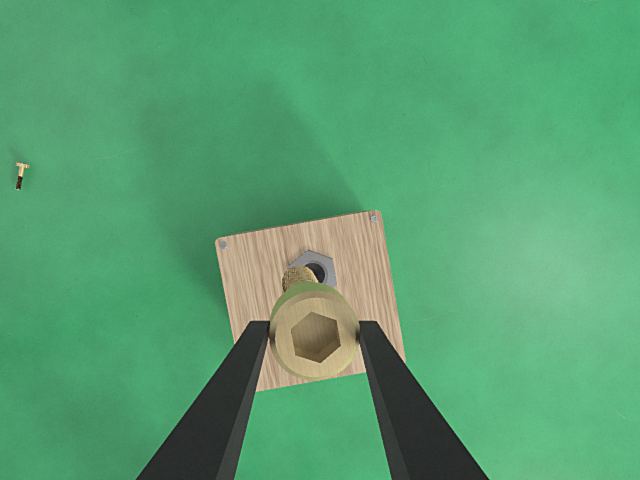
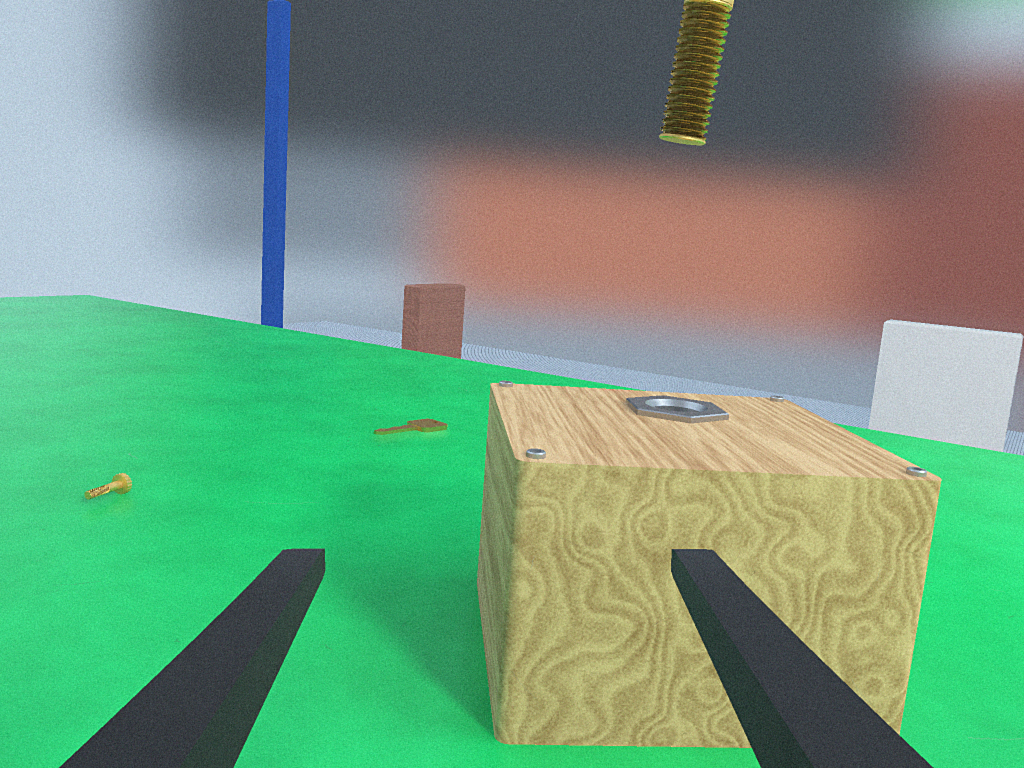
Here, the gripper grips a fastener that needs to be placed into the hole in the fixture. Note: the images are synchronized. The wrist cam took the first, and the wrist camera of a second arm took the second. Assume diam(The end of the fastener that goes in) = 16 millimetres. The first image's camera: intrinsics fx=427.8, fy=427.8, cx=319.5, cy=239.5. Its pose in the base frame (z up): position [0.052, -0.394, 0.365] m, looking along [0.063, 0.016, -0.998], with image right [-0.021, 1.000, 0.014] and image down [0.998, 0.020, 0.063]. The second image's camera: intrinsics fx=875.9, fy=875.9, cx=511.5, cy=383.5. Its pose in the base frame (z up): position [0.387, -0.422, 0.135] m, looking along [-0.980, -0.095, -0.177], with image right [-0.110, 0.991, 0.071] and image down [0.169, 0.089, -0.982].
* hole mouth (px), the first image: [312, 275]
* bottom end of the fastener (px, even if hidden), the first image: [298, 281]
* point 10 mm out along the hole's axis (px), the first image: [312, 277]
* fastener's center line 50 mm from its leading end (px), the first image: [306, 305]
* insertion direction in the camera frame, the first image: [-0.01, -0.06, 1.00]
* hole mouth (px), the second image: [676, 405]
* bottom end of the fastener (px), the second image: [681, 141]
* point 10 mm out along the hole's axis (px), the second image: [679, 375]
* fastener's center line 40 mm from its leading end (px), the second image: [706, 14]
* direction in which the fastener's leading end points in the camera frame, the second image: [-0.16, 0.97, 0.20]
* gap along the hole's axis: 87 mm
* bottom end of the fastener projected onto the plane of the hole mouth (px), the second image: [655, 398]
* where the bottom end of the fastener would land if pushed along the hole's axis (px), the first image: [303, 260]
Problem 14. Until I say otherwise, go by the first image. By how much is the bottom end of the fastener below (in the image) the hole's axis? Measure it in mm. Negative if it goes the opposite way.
-10
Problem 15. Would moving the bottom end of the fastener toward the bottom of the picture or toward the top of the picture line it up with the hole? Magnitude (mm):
down, 10 mm
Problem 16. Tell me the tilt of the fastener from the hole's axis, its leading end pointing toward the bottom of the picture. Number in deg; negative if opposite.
-1
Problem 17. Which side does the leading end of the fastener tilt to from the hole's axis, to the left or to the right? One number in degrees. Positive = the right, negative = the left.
-5
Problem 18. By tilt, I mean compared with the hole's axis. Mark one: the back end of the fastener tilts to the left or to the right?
right
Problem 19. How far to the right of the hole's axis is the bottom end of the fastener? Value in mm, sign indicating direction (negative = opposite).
-6
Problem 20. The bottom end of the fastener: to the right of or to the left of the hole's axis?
left
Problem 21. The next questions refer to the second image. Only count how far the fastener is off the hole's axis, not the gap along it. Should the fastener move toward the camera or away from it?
toward
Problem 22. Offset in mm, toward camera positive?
-9 mm
